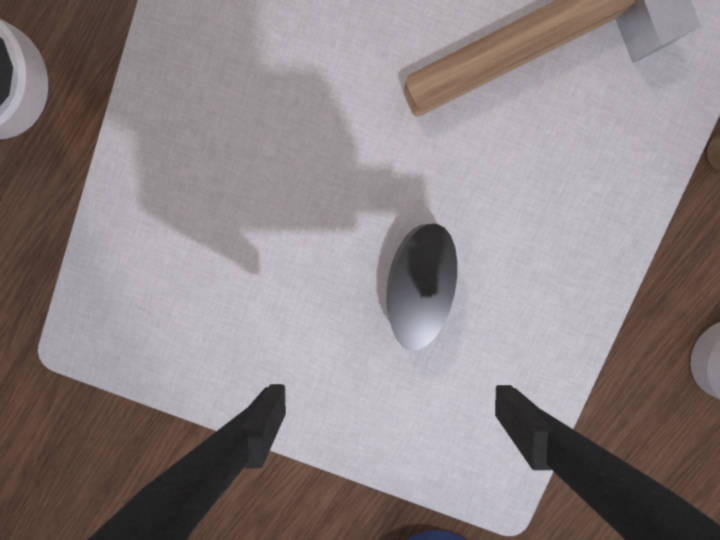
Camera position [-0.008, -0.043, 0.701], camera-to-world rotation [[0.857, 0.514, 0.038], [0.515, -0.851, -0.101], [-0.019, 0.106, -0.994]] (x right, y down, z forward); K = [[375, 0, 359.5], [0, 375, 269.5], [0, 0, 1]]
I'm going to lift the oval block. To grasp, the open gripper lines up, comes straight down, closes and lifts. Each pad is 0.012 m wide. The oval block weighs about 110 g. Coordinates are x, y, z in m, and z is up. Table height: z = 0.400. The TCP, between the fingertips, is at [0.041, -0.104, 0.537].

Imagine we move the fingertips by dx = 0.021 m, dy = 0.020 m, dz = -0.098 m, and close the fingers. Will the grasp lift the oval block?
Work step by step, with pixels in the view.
Open fingertips: [354, 329] and [488, 329]
Their height above the table: 0.039 m
Way in: clear.
Between the pads: nothing. They close 0.003 m short of it.
Answer: No.
